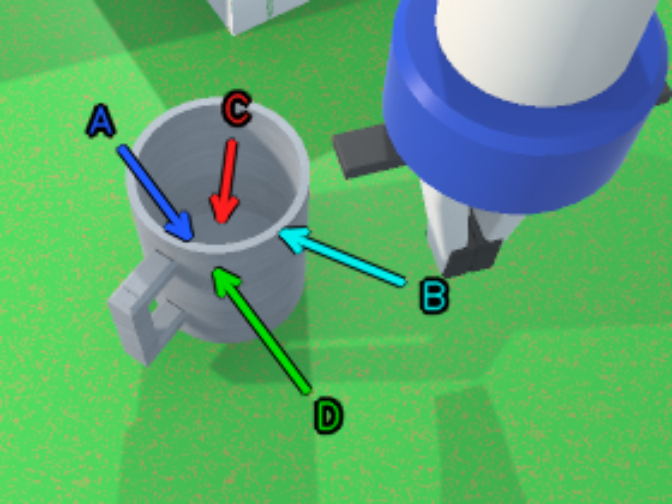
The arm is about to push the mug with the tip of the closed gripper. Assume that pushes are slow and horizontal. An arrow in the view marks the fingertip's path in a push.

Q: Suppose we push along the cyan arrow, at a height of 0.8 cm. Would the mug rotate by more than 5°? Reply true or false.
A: true

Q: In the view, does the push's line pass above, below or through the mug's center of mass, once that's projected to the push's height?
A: Above it

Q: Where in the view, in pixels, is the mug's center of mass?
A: (215, 244)

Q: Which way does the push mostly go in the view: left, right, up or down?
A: left

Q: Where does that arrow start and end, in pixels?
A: From (401, 282) to (284, 233)
